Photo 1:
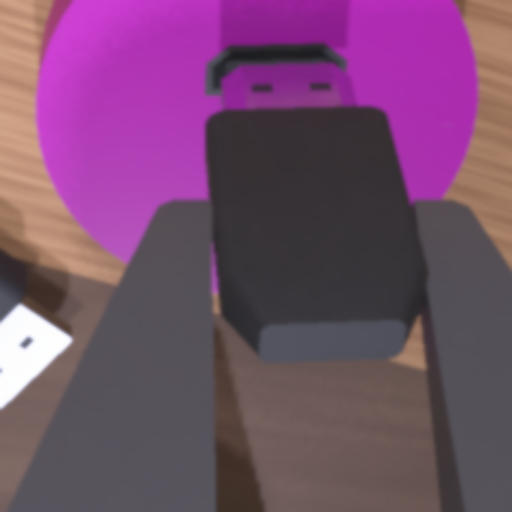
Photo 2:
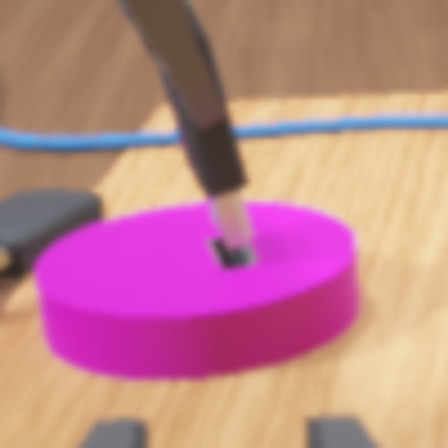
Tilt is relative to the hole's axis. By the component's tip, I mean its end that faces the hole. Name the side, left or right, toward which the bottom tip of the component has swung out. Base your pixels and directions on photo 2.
right
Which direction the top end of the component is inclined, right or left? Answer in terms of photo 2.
It is inclined to the left.
